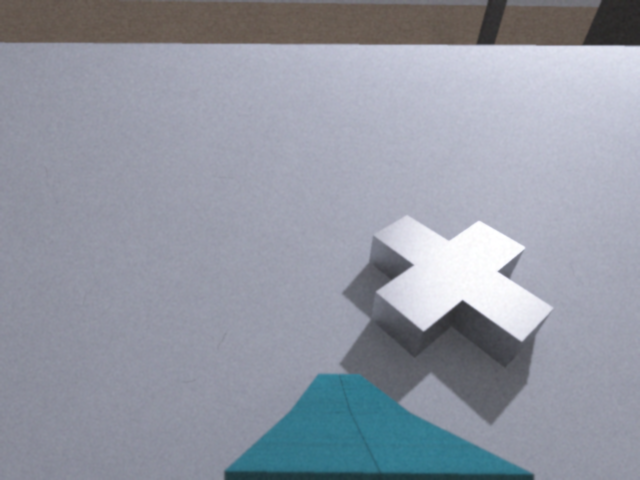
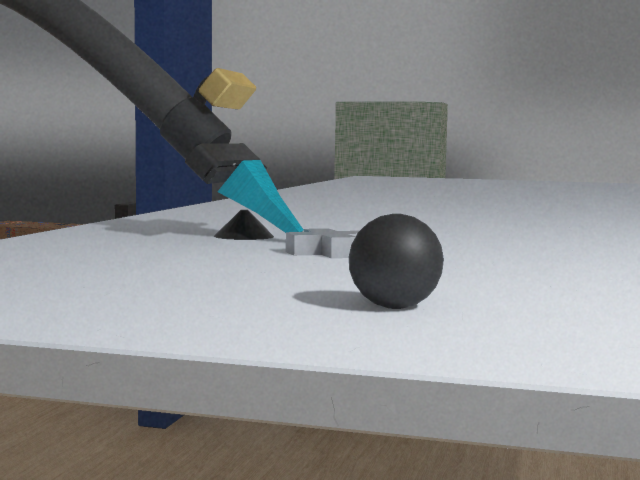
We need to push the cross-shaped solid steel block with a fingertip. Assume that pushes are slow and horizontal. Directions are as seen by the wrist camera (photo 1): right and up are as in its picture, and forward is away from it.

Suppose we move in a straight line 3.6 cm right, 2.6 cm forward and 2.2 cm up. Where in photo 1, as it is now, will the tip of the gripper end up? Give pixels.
(420, 311)

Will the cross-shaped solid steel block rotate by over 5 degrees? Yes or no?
No
